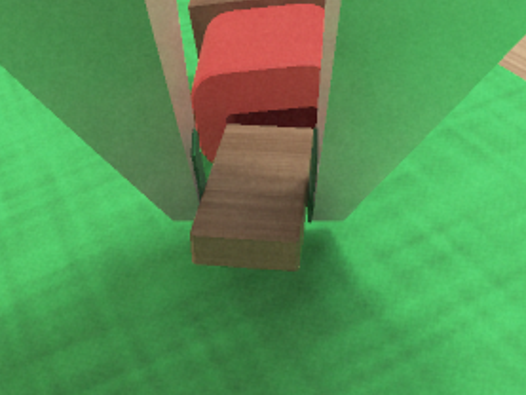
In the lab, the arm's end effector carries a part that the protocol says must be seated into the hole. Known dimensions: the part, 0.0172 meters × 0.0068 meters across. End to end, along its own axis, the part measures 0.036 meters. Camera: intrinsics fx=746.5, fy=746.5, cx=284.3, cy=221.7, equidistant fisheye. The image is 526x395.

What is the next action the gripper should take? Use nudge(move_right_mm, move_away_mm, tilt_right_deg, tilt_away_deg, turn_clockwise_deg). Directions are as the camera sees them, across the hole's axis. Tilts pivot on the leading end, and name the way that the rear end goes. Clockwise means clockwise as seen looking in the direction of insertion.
nudge(0.7, 0.0, 5, 4, -7)
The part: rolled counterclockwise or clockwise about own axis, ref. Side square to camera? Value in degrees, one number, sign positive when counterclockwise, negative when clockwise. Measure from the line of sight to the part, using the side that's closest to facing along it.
11
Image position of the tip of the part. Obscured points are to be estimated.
(270, 140)
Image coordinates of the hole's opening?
(274, 127)
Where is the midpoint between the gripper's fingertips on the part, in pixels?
(258, 211)
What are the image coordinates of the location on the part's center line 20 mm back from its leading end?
(257, 196)
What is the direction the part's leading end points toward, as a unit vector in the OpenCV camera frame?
[0.10, -0.58, 0.81]
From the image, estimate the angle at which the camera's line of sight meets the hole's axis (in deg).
32
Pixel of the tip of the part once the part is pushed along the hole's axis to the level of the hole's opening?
(270, 127)
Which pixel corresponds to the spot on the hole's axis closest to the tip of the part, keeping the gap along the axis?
(273, 140)
